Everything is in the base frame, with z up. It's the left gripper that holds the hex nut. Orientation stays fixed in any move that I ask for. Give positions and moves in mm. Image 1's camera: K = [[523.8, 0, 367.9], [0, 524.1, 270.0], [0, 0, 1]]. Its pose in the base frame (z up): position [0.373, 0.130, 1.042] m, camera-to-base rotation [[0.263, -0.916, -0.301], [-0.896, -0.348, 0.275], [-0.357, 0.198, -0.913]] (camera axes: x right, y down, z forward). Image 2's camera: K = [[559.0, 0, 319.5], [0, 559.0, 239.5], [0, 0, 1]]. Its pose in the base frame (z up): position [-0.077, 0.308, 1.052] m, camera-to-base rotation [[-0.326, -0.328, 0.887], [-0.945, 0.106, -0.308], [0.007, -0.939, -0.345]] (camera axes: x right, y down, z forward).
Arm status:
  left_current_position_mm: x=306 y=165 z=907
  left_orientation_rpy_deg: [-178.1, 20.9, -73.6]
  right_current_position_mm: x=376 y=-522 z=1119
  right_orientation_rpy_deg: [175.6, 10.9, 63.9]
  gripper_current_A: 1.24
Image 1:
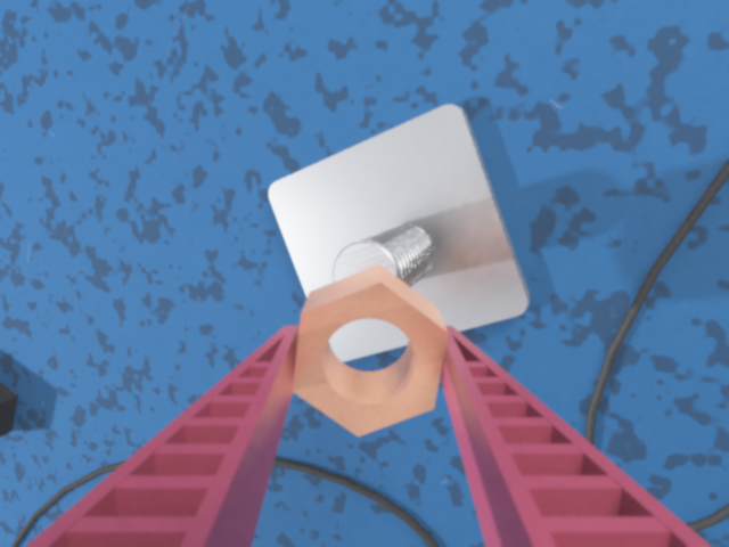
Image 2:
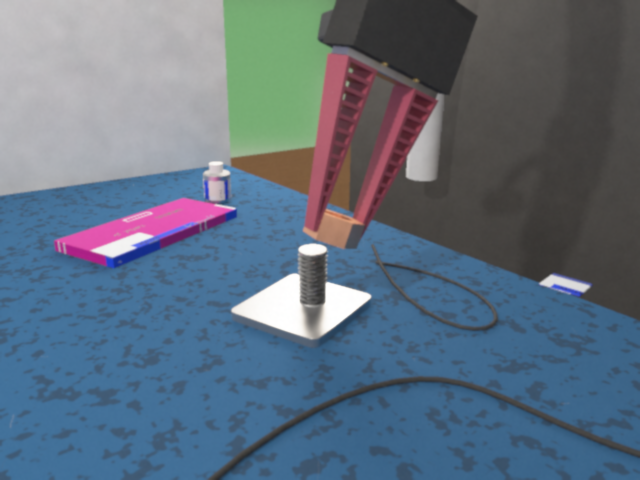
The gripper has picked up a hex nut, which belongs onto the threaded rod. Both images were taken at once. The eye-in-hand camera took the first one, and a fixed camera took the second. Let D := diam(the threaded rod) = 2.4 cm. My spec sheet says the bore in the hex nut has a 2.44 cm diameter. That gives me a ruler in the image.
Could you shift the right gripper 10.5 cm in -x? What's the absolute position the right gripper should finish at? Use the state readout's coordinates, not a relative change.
x=271 y=-522 z=1119
